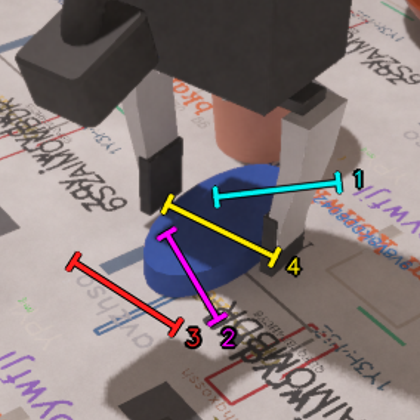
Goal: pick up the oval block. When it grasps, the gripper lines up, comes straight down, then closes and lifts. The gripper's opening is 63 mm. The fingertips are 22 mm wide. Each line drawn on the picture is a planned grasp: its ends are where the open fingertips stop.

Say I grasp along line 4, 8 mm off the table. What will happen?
It's held firmly, and lifts cleanly.
